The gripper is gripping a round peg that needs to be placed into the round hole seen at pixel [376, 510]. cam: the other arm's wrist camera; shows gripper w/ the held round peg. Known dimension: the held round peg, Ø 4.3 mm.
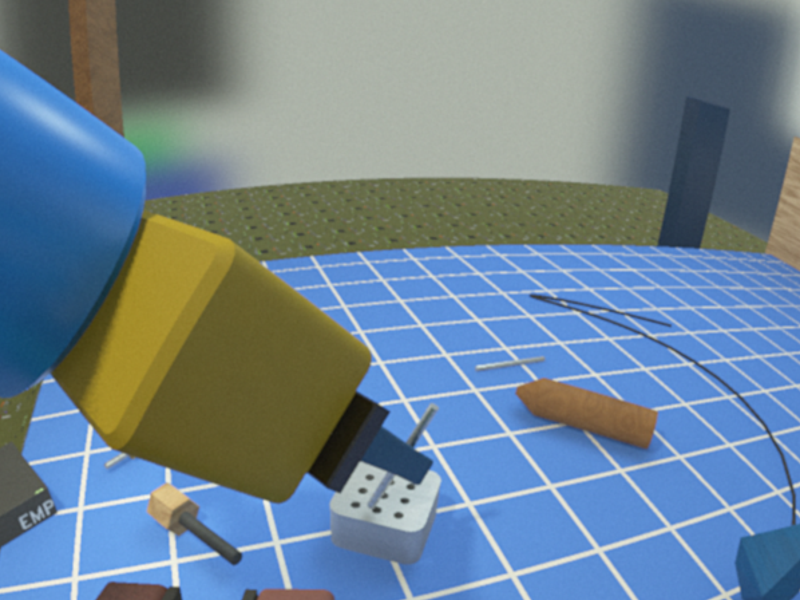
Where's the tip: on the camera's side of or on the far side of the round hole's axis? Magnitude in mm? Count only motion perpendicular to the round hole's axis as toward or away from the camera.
1.4 mm to the camera's side
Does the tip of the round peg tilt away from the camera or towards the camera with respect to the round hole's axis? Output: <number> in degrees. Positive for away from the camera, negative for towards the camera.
-1.4
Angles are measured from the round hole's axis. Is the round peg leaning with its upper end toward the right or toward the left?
Its upper end is leaning toward the right.
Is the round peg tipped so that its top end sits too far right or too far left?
right
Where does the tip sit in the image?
(369, 507)
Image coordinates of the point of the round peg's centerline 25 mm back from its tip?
(393, 469)
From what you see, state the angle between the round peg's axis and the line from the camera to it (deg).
52.1
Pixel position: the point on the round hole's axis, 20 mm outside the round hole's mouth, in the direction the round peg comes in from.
(378, 477)
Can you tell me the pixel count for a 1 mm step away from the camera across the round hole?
1.5
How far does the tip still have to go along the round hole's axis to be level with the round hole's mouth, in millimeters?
2.8 mm
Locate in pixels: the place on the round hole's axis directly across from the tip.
(377, 505)
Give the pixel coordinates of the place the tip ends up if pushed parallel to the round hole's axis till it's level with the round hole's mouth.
(369, 511)
